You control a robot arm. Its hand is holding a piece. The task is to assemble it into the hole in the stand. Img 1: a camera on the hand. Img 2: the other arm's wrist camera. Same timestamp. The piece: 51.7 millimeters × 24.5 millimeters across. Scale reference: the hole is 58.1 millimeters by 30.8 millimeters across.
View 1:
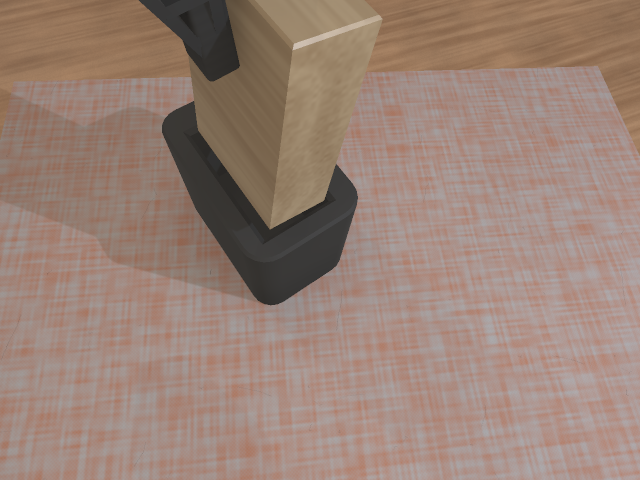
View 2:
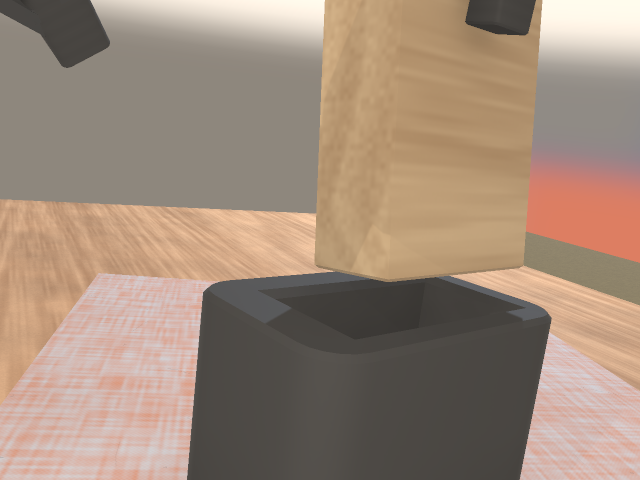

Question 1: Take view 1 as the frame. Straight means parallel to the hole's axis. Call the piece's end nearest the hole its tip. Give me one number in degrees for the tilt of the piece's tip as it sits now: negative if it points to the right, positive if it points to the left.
+6°
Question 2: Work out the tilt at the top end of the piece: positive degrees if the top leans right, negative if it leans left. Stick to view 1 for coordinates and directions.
+6°
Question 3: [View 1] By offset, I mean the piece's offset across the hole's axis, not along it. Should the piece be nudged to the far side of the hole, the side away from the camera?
Yes
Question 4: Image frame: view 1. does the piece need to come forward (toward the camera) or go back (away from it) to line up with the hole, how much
back, 6 mm
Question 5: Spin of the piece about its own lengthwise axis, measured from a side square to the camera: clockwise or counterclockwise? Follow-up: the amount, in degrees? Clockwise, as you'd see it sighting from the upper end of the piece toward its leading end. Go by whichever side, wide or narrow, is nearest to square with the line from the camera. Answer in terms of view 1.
35° counterclockwise
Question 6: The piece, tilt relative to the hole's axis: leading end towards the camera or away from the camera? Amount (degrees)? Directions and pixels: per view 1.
3° towards
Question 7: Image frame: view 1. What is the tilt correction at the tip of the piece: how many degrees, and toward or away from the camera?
3° away from the camera
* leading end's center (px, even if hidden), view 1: (259, 165)
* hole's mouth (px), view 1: (257, 165)
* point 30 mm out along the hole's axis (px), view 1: (251, 117)
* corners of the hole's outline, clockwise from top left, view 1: (189, 132), (252, 102), (329, 198), (264, 238)
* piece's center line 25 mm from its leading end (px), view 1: (262, 120)
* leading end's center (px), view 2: (423, 268)
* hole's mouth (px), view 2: (398, 299)
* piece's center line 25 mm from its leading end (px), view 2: (429, 168)
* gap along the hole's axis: 8 mm
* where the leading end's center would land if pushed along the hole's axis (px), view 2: (418, 299)
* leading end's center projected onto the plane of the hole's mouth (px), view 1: (261, 177)
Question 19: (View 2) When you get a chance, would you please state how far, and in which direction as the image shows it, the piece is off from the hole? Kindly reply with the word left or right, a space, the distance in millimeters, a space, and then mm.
right 5 mm
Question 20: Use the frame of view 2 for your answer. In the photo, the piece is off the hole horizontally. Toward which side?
The right side
